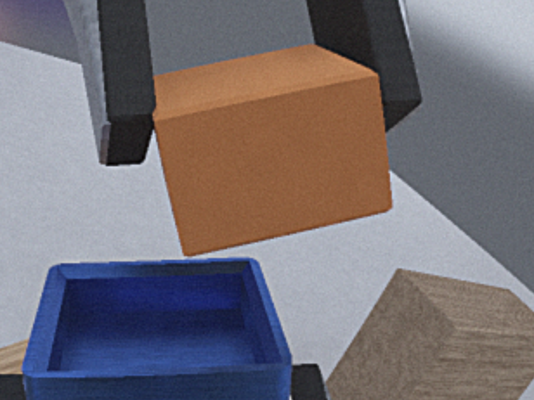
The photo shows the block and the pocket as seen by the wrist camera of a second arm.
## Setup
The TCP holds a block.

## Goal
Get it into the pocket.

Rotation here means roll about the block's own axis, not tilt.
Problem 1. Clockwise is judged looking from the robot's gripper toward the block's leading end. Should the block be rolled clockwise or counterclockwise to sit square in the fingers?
Counterclockwise
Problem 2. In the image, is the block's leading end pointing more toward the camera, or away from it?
Away
